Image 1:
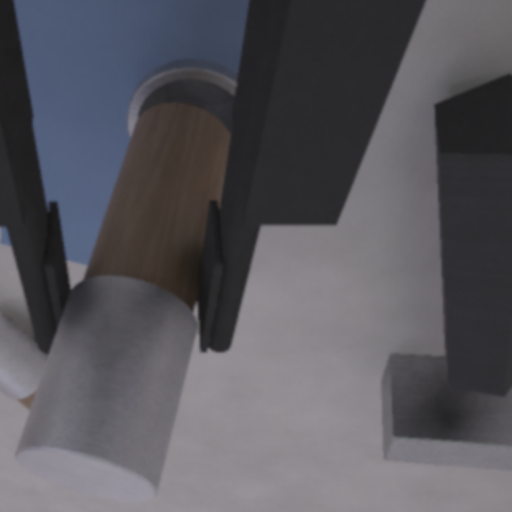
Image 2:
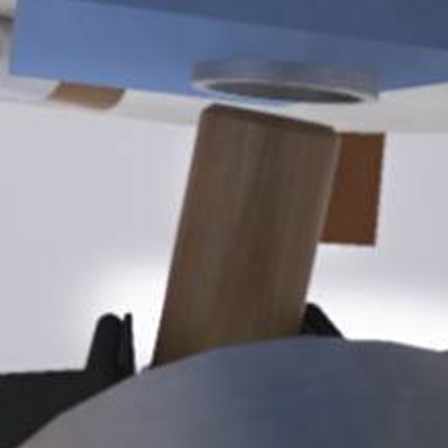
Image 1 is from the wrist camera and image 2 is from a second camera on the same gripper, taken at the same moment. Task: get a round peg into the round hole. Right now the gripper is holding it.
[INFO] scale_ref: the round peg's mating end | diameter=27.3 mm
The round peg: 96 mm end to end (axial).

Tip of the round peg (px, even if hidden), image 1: [184, 138]
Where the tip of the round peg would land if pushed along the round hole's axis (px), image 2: [274, 93]
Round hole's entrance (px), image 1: [192, 129]
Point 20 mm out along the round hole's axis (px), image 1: [183, 181]

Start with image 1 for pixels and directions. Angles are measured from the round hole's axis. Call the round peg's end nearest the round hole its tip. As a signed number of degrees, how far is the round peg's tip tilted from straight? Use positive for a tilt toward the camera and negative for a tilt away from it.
+7°

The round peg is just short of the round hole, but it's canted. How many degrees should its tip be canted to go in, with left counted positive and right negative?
+5°

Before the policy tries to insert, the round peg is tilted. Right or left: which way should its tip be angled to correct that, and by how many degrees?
Left, 5 degrees
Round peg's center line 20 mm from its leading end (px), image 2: [251, 214]
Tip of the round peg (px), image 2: [272, 114]
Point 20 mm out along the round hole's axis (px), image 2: [272, 197]
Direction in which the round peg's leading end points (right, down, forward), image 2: [0.19, -0.98, -0.06]
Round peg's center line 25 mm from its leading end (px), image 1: [163, 211]
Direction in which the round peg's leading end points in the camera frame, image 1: [0.24, -0.88, 0.40]
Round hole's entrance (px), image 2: [282, 94]
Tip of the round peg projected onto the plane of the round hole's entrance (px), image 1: [186, 128]

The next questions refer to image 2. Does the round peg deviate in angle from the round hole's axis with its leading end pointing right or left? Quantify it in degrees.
Right, 6 degrees

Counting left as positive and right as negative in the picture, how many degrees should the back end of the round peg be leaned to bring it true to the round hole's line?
-6°
